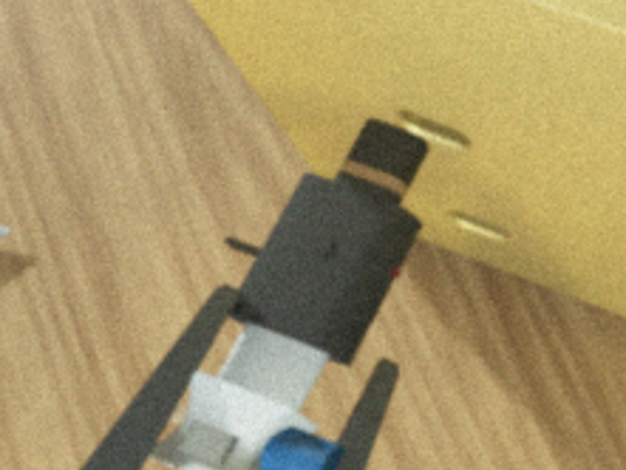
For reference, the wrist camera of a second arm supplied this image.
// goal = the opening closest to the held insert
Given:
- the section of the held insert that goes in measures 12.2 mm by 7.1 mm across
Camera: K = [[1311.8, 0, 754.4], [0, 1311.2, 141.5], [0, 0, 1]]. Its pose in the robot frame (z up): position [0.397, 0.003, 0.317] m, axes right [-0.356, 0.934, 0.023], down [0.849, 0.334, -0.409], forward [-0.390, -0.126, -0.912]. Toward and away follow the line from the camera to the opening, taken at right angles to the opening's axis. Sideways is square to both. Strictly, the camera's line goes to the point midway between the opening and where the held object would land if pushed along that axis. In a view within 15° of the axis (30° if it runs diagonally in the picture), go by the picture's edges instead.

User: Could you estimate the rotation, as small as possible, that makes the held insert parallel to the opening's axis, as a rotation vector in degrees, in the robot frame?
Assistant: [0, -1, 0]
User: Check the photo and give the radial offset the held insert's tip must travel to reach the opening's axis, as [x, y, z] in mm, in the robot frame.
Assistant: [0.0, 5.5, -0.3]
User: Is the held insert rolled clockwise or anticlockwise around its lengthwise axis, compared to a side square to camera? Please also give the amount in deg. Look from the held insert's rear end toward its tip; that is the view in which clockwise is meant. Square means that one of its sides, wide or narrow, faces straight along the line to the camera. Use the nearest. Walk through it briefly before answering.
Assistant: Across its tip, its midline runs from [371, 122] to [427, 142]
Square to the camera, that would run from [369, 117] to [428, 147]
So it's rolled about 26° anticlockwise
=> anticlockwise, 26°
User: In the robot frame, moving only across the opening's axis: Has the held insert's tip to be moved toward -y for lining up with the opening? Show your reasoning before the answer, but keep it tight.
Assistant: Move to the right ≈ 5.2 mm, along [0.00, 0.93, -0.37]
Move further from the camera ≈ -1.7 mm, along [0.00, -0.37, -0.93]
y: 5.2 × 0.93 + -1.7 × -0.37 = 5.5 mm
=> no
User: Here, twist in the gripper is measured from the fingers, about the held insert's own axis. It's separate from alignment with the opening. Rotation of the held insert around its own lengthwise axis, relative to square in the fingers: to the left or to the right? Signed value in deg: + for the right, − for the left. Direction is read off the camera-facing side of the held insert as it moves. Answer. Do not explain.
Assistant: -27
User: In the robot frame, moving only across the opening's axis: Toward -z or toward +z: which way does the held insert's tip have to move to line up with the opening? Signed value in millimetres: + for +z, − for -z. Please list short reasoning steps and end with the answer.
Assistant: Move to the right ≈ 5.2 mm, along [0.00, 0.93, -0.37]
Move further from the camera ≈ -1.7 mm, along [0.00, -0.37, -0.93]
z: 5.2 × -0.37 + -1.7 × -0.93 = -0.3 mm
=> -0.3
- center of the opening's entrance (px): [433, 130]
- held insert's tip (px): [399, 132]
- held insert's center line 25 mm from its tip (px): [333, 254]
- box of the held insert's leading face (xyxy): [369, 117, 429, 147]
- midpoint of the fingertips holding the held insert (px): [312, 326]
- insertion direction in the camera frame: [0.36, -0.85, 0.39]
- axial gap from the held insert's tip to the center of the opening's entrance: 2.8 mm
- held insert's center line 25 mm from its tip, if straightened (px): [332, 254]
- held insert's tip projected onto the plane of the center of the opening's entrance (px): [406, 119]
